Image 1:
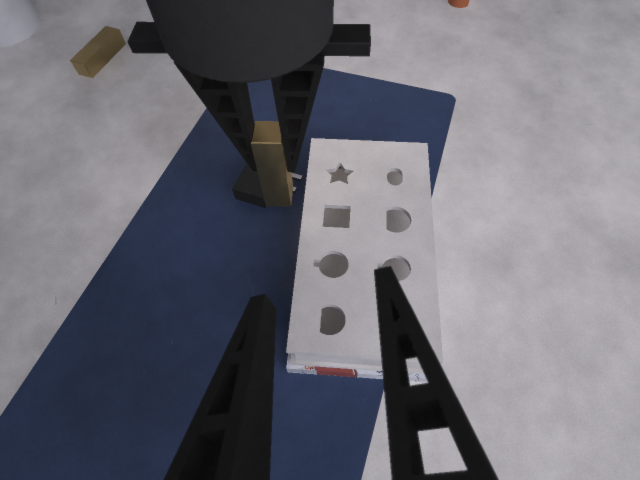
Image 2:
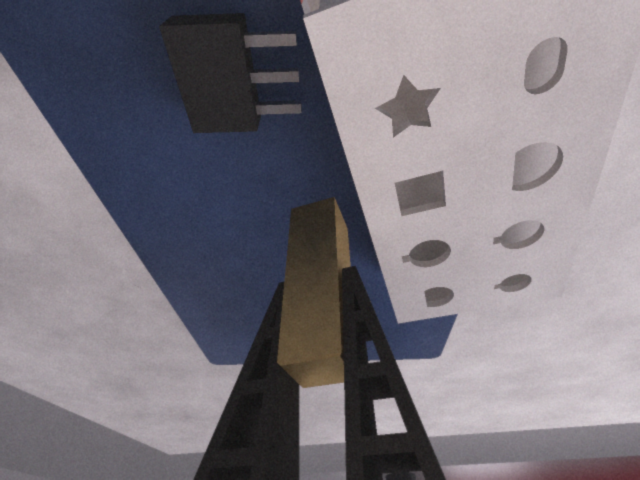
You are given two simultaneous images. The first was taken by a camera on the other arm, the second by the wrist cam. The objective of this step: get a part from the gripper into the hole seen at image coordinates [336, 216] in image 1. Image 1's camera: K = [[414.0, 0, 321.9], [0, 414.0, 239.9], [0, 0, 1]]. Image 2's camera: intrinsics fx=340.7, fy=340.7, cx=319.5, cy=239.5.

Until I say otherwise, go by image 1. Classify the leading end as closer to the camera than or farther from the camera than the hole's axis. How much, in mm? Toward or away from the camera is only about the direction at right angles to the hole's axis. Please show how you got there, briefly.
Image 1: leading end at (279, 196), hole at (336, 216)
Image 2: leading end at (320, 217), hole at (421, 194)
Let g be the gap along the axis, d the offset away from image 1's camera, and s the offset to the right in image 1
s ≈ -34.7 mm
In image 1 it looks 11.5 mm out along the axis: 0.55 g + 0.83 d + 0.1 s = 11.5
In image 2 it looks -4.0 mm out along the axis: 0.66 g - 0.75 d - 0.02 s = -4.0
Solving: g = 7.6 mm, d = 13.0 mm
Answer: 13.0 mm farther

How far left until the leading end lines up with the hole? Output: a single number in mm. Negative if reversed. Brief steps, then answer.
Leading end at (279, 196), hole at (336, 216)
Gap along the axis ≈ 7.7 mm
Pushed straight in, it lands at (281, 203)
Its miss has a component of 54.5 px left
Scale that way ≈ 1.57 px/mm
Offset = 54.5 / 1.57 = 34.7 mm
Answer: -34.7
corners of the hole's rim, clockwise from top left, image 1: (324, 204), (350, 205), (349, 228), (322, 226)
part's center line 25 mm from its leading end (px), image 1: (275, 170)
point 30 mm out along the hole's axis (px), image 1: (337, 186)
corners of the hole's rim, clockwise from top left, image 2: (394, 182), (443, 170), (446, 206), (401, 216)
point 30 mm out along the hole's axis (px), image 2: (441, 256)
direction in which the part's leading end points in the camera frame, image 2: [0.00, -0.72, 0.70]
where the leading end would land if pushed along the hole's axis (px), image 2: (320, 204)
